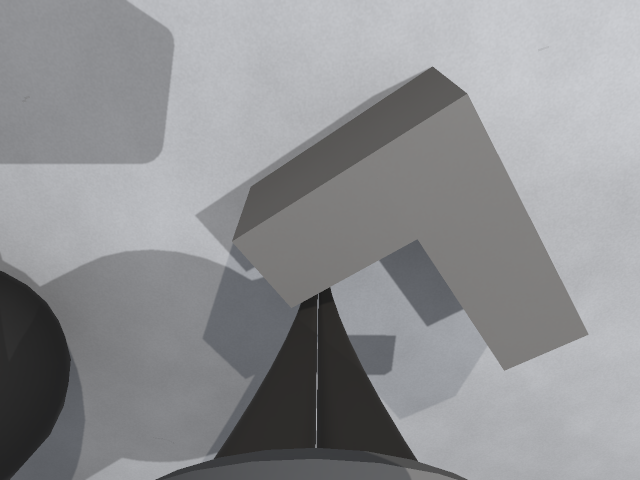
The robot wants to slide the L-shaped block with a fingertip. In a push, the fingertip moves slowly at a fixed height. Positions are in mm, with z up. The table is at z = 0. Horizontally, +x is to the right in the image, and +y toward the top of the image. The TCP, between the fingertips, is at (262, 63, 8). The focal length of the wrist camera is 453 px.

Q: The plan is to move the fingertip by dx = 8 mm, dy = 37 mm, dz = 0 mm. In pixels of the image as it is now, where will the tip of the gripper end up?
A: (345, 184)

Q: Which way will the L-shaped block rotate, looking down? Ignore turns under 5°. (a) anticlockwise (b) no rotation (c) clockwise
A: c
